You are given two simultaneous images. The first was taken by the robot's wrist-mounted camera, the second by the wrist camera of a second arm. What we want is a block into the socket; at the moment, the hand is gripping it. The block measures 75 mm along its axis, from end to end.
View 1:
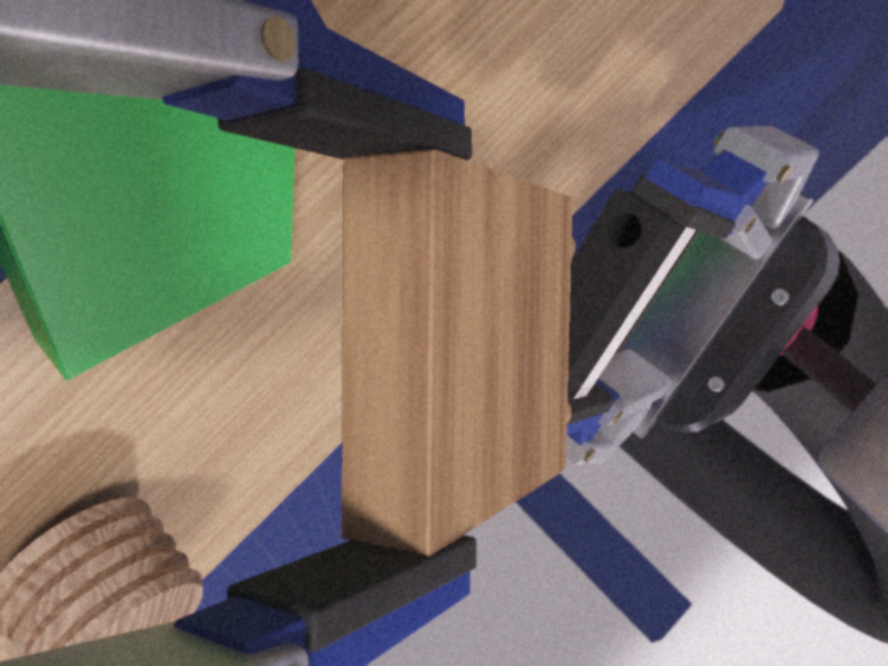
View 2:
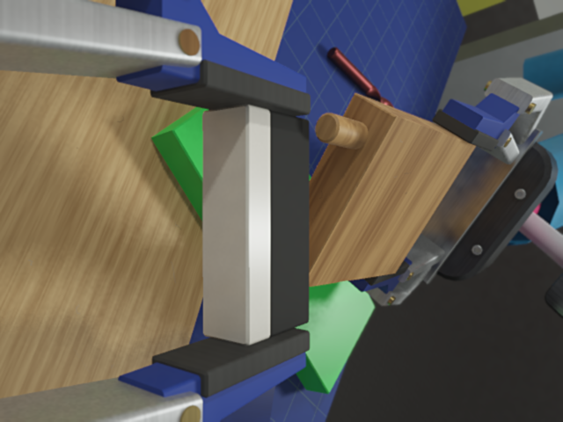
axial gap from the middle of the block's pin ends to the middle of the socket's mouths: 2.8 mm
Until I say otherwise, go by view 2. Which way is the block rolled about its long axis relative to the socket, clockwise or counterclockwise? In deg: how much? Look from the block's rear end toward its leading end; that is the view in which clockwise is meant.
32° counterclockwise
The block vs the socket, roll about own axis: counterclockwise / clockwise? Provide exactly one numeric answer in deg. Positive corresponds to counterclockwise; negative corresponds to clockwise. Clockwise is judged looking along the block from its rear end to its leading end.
32
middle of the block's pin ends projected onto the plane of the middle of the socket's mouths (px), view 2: x=287, y=191
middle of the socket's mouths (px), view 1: x=579, y=301
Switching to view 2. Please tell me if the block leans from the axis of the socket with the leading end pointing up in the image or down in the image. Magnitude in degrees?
2° up
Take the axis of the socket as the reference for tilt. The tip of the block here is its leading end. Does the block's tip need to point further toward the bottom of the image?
Yes
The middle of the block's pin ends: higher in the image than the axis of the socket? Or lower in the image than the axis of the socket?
higher
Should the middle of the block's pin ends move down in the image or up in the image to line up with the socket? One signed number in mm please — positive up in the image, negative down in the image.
-7.9
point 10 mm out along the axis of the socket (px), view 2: x=307, y=220
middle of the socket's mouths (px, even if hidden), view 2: x=286, y=221
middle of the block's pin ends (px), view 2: x=293, y=191
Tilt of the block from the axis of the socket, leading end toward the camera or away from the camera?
away
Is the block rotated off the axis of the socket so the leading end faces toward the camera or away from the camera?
away
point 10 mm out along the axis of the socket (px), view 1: x=561, y=300
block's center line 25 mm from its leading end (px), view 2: x=345, y=195
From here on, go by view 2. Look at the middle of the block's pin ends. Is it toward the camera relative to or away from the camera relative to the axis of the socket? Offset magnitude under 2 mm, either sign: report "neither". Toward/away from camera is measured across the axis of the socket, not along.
neither
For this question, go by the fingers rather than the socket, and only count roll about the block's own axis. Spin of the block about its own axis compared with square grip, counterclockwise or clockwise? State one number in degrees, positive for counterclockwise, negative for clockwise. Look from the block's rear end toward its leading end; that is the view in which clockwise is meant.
-2
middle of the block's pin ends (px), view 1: x=558, y=329
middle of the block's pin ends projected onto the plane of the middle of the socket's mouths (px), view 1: x=563, y=329
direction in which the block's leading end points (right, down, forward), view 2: [-0.66, -0.02, -0.75]
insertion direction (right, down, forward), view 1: [0.55, -0.03, 0.83]
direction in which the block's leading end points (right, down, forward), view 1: [0.47, -0.05, 0.88]
